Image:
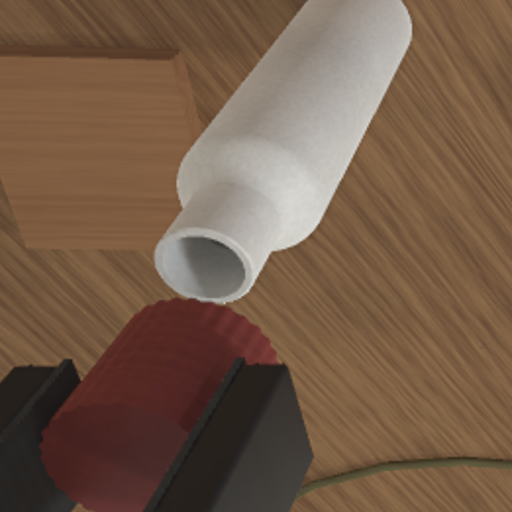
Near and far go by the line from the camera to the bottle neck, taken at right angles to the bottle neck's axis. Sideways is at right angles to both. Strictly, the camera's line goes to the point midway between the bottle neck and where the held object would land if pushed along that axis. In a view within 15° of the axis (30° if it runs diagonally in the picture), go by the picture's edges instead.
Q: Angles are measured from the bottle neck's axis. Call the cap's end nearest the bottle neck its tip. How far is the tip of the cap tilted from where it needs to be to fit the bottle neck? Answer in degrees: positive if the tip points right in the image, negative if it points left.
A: +2.9°
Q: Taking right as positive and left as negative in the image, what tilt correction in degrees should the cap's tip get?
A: -2.9°
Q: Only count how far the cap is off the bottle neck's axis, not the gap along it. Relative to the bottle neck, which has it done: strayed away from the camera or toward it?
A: away
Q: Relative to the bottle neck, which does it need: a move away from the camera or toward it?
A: toward
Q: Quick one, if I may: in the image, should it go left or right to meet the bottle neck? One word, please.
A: left
